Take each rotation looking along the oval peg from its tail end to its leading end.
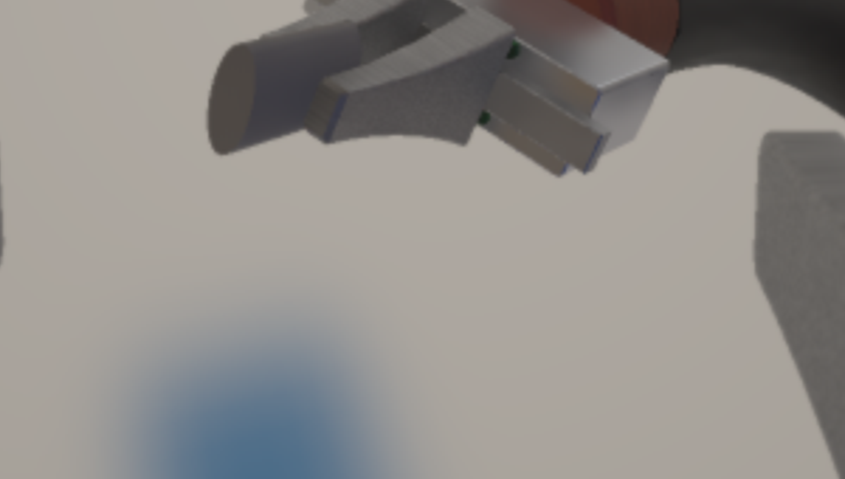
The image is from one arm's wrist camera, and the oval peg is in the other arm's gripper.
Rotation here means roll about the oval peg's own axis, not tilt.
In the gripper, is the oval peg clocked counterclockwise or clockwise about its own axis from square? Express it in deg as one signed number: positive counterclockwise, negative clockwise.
-9
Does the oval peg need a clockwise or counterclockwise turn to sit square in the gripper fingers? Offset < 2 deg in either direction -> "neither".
counterclockwise
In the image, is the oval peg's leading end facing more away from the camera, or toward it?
toward
